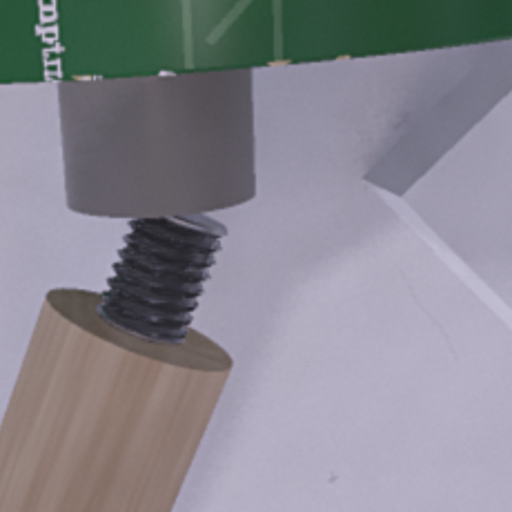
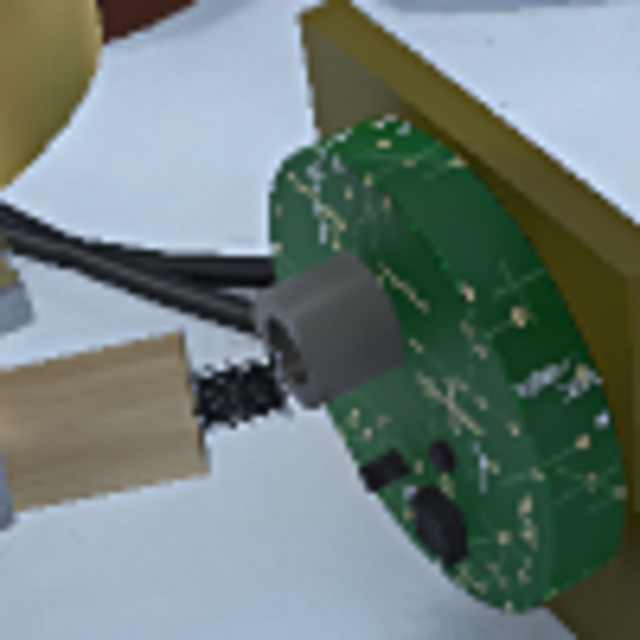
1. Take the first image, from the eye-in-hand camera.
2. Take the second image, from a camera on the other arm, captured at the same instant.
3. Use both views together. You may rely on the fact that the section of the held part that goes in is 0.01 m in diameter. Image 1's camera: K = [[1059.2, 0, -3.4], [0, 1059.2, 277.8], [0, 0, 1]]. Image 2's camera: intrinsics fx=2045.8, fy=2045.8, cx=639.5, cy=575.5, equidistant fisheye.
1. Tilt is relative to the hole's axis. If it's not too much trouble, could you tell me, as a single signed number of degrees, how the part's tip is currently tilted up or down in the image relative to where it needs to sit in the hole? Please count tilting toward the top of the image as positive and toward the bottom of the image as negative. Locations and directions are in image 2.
-16°
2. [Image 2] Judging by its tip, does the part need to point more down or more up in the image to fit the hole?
up
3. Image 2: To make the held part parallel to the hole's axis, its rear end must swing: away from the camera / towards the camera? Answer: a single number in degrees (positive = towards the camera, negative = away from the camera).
17
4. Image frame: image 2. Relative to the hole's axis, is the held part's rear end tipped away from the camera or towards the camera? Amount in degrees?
away, 17°
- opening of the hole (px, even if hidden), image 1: (159, 197)
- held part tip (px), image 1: (183, 212)
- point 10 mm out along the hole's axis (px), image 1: (165, 295)
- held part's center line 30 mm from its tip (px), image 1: (83, 472)
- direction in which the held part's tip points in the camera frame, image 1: [0.32, -0.92, -0.24]
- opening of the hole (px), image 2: (286, 352)
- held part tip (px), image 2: (285, 384)
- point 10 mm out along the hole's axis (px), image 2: (224, 384)
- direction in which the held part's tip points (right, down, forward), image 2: [0.97, -0.20, 0.15]
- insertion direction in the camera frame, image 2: [0.79, -0.48, 0.39]
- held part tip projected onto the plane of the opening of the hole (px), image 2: (298, 377)
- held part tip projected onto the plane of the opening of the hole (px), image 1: (182, 190)
